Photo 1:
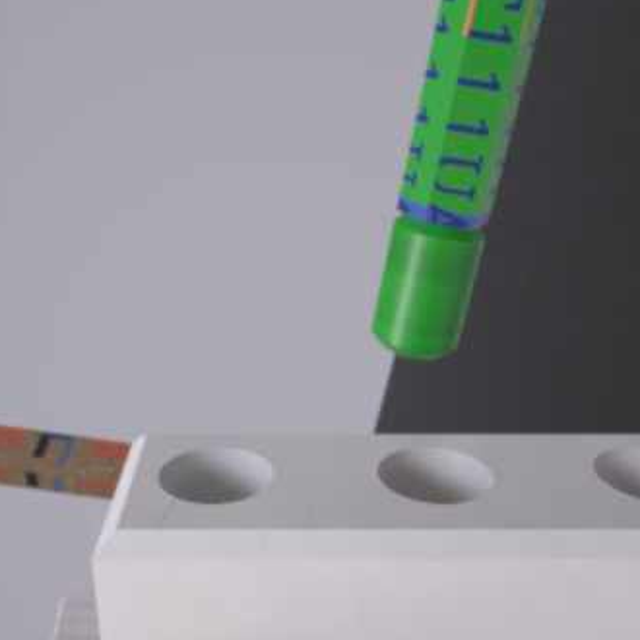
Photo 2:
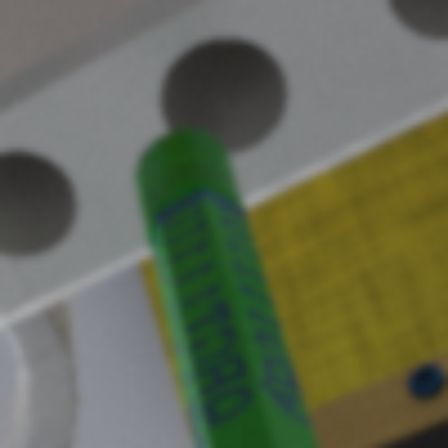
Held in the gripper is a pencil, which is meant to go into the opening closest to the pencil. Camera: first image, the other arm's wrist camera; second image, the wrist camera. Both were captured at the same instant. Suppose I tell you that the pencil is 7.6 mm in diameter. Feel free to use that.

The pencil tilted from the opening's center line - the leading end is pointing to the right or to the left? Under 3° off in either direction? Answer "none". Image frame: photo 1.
left

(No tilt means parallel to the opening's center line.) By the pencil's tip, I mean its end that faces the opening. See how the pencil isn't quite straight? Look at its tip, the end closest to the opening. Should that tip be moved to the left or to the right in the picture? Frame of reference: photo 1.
Right

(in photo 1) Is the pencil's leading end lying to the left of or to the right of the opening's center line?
left

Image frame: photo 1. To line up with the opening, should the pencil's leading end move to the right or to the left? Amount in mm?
2.9 mm right

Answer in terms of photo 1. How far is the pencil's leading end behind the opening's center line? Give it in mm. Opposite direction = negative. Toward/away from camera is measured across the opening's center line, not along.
1.0

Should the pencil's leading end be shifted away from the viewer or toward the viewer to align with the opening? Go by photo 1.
toward
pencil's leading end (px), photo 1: (411, 346)
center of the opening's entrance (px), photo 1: (434, 474)
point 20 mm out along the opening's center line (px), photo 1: (453, 261)
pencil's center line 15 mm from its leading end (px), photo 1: (451, 175)
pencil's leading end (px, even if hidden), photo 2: (181, 168)
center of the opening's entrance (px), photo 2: (223, 97)
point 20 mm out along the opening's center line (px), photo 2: (219, 219)
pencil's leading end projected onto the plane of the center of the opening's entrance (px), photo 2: (185, 98)
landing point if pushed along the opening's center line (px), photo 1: (403, 466)
